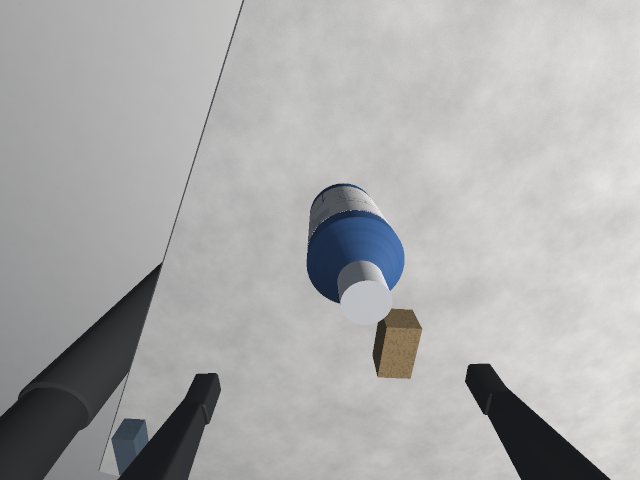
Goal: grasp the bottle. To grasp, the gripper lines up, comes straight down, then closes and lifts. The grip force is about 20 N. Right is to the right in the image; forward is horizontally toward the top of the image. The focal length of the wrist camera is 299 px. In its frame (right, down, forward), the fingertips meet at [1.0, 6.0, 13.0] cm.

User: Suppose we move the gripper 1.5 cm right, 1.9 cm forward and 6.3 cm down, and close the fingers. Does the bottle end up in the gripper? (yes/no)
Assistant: yes

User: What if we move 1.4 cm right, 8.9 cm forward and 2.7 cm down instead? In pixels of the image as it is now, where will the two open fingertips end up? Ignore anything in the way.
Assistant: [248, 164] and [508, 154]

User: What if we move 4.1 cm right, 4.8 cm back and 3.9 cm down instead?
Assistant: [315, 389] and [488, 382]

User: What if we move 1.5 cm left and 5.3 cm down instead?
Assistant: [222, 309] and [400, 303]

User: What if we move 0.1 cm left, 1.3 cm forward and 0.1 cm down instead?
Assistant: [214, 356] and [468, 347]

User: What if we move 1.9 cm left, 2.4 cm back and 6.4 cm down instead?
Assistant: [224, 330] and [385, 324]

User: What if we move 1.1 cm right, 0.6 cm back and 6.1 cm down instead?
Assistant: [267, 310] and [435, 304]

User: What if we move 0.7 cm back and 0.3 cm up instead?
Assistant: [219, 398] and [466, 389]
